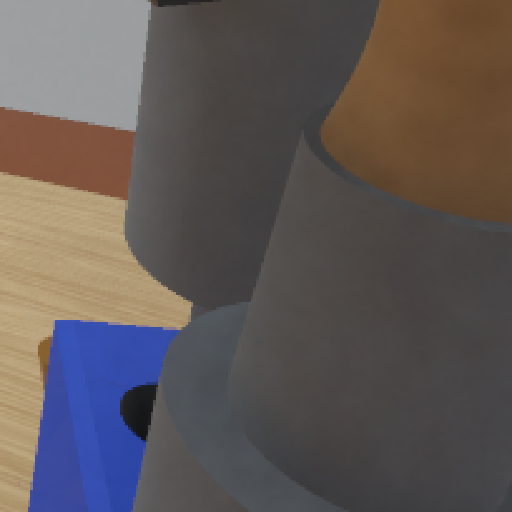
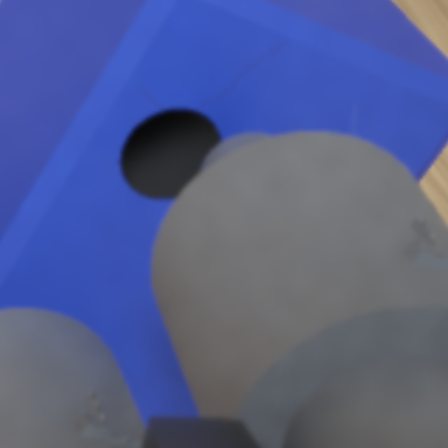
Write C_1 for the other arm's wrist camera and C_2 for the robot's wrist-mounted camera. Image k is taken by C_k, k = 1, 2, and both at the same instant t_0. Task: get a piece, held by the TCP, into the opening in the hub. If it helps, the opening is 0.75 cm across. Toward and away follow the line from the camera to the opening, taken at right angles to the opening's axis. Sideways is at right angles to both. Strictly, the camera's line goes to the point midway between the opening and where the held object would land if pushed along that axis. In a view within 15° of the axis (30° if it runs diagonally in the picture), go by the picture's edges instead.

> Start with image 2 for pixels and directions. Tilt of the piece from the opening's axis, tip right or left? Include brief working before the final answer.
Tip at (245, 172)
30 mm back along its center line: (352, 375)
If it were straight, that would be at (377, 375)
The difference has a component of 24.7 px left
At about 16.75 px/mm, that's 24.7 / 16.75 = 1.5 mm
Its rear end leans asin(1.5 / 30) = 3° that way, so its tip points right
Answer: Right
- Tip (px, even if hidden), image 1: (224, 380)
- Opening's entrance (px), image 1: (168, 417)
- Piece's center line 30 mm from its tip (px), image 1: (286, 53)
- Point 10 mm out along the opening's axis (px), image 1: (188, 322)
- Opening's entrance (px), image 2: (170, 154)
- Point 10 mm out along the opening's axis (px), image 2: (204, 211)
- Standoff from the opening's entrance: 3.0 mm
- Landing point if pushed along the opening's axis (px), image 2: (234, 156)
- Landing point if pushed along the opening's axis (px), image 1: (218, 407)
